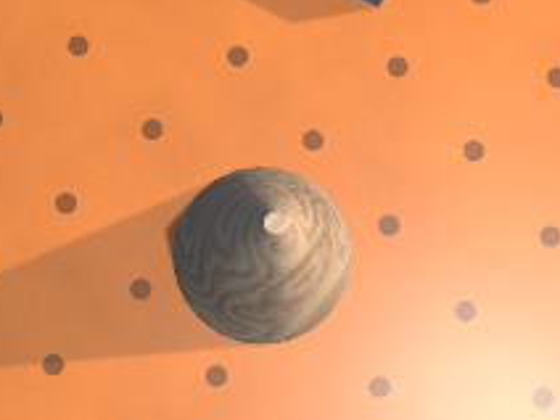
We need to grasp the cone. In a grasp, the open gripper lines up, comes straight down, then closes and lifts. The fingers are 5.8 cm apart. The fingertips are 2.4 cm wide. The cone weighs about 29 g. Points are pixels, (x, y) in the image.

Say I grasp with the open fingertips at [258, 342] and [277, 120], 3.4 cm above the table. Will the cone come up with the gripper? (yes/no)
yes
